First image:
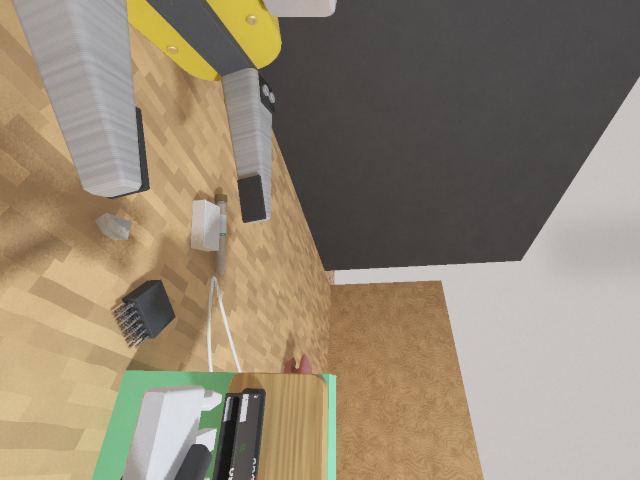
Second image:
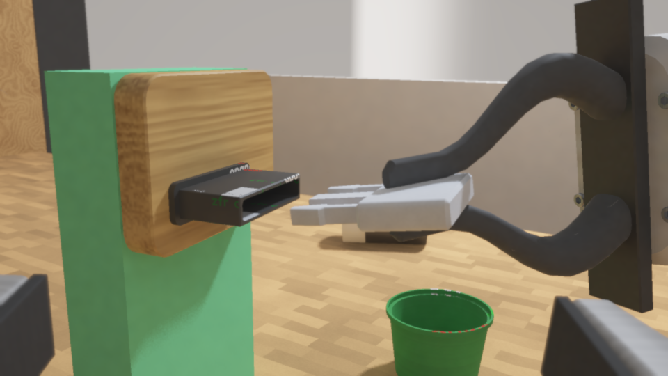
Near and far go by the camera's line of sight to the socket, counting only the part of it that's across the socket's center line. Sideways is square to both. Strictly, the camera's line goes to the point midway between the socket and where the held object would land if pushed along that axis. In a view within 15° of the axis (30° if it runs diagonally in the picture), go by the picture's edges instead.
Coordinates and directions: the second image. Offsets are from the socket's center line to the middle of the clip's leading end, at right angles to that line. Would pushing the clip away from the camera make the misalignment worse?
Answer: No

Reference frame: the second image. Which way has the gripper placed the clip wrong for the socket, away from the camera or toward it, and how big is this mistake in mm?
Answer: Toward the camera, 3.6 mm.

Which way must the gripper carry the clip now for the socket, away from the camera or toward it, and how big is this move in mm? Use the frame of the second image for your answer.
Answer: Away from the camera, 3.6 mm.

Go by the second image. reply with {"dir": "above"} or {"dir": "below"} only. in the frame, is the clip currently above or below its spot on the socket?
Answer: {"dir": "below"}

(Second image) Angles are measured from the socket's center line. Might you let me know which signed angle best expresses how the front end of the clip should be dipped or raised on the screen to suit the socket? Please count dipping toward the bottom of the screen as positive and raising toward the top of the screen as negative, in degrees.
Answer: -8.2°

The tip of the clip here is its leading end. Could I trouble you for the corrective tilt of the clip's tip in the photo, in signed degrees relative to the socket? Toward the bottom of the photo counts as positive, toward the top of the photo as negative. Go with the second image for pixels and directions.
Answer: -8.2°

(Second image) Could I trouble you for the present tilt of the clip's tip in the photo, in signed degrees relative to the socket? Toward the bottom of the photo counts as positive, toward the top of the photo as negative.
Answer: +8.2°
